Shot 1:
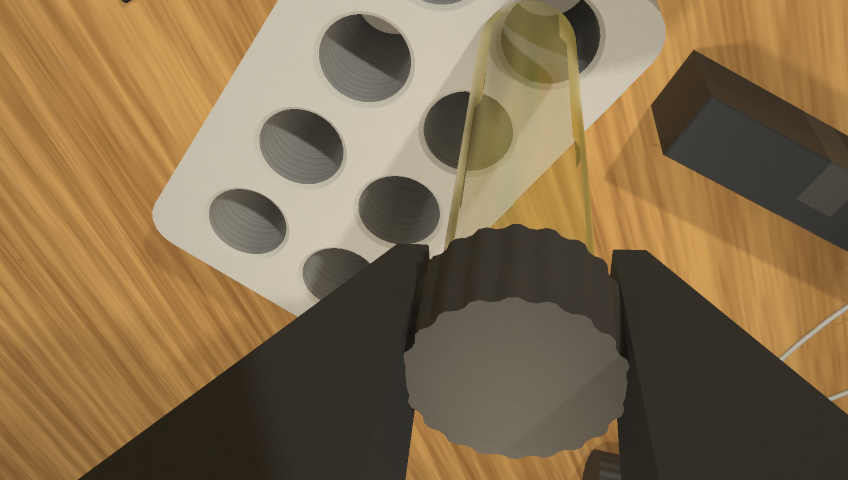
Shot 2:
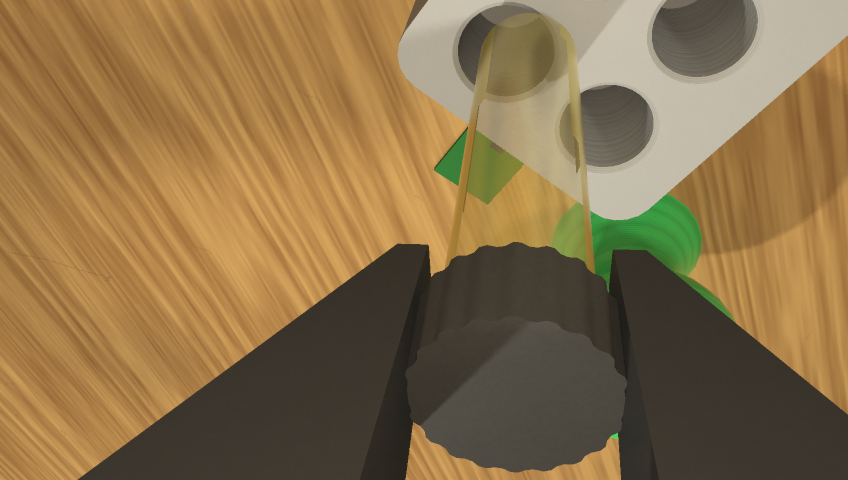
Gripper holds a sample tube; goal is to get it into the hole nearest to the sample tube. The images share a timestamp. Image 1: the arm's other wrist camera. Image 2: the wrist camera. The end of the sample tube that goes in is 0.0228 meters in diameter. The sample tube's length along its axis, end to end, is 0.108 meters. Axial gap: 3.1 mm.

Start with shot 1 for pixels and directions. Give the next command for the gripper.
Move the sample tube 5.4 mm right. Then push it straight in.
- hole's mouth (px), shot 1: (550, 40)
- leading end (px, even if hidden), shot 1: (526, 46)
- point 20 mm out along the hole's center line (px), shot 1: (550, 75)
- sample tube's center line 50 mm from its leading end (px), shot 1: (522, 152)
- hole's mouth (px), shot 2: (505, 54)
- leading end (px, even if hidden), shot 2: (528, 58)
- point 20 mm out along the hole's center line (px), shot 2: (502, 90)
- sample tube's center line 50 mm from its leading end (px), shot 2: (523, 166)
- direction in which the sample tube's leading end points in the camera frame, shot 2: [0.12, -0.58, 0.80]
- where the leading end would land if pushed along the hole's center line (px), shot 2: (528, 53)
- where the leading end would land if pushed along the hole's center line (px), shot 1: (527, 41)

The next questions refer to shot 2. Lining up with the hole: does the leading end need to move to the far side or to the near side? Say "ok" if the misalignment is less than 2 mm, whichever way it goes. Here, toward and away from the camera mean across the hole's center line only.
ok
